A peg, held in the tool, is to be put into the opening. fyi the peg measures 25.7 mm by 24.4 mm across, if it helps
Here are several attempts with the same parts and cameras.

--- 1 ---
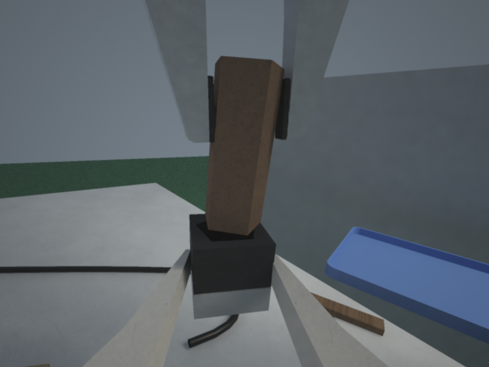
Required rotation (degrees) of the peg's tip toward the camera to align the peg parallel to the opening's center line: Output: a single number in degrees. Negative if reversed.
0.7
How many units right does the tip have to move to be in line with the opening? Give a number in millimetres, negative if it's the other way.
-1.5
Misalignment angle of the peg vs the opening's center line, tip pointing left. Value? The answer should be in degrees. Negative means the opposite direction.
3.5
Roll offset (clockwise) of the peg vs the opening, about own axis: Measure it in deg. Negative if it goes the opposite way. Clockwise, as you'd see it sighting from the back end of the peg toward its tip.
19.1
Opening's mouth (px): [227, 227]
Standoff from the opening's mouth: 2.4 mm

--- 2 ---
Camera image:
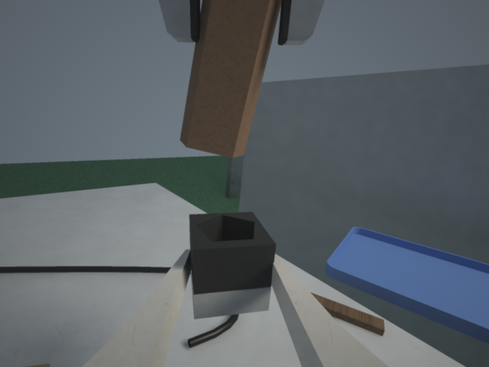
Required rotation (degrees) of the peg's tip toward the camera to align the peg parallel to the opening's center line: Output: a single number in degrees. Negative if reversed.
-0.7
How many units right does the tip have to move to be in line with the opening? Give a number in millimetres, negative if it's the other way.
7.3
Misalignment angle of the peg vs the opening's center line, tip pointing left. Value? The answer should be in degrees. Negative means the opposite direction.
11.2
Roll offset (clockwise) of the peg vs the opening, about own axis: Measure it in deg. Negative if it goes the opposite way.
10.2
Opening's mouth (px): [227, 227]
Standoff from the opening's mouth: 34.0 mm

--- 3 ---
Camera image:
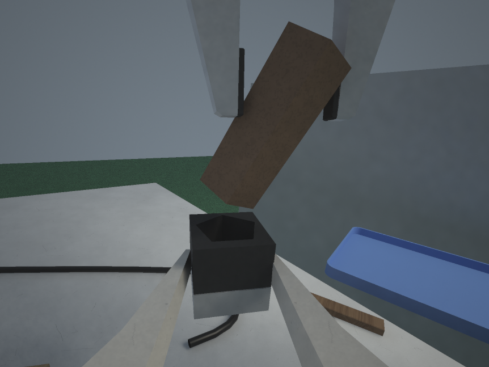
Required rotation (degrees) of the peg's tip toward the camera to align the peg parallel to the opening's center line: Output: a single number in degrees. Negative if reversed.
4.7
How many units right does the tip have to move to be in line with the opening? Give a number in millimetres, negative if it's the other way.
0.7
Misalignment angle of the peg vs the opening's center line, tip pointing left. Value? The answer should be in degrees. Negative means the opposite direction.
28.3
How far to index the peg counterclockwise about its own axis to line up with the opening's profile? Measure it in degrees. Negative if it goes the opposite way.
-25.1
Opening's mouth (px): [227, 227]
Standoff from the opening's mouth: 15.4 mm

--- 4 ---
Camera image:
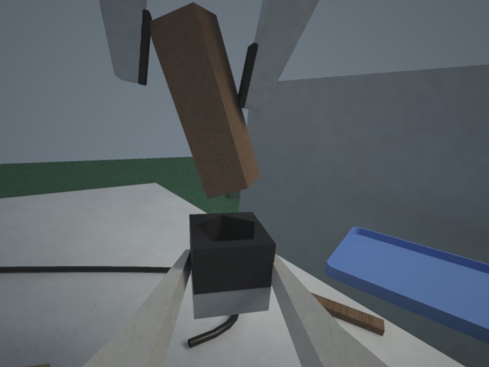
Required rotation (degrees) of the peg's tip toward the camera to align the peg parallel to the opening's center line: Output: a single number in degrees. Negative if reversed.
-2.5
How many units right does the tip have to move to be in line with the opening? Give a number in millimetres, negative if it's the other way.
-0.7
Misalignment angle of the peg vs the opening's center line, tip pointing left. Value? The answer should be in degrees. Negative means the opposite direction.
-19.1
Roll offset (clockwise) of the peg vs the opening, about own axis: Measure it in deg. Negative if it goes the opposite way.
17.0
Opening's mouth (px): [227, 227]
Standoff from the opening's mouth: 18.0 mm

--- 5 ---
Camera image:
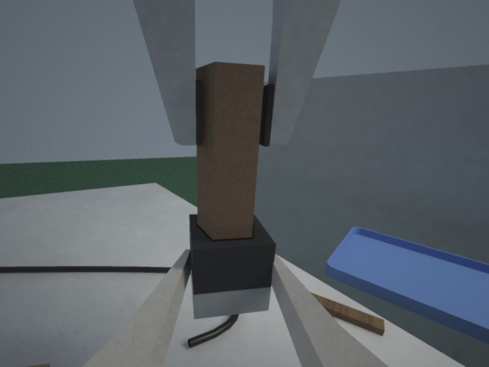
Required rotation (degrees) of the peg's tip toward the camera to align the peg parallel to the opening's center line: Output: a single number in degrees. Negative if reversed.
0.0
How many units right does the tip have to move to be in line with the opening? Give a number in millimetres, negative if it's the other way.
0.0
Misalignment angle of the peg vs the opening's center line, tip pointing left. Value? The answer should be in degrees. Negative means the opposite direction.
0.0
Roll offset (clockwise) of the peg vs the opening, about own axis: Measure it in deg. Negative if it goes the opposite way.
0.0
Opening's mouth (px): [227, 227]
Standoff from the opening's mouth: 0.5 mm

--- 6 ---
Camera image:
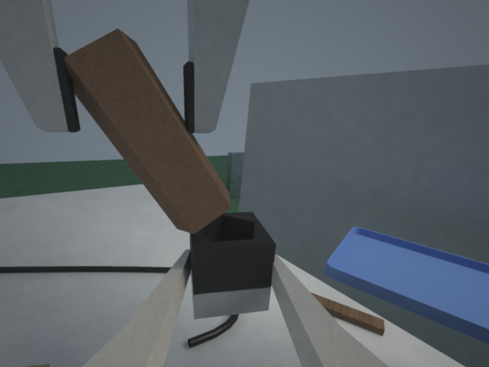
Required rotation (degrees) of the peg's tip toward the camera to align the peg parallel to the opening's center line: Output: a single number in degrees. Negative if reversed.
2.4
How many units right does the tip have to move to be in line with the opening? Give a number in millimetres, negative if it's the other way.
9.1
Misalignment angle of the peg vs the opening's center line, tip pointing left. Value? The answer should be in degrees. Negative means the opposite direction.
-32.0
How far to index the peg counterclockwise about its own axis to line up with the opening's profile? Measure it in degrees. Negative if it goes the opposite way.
-9.5
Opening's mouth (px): [227, 227]
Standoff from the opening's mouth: 10.0 mm
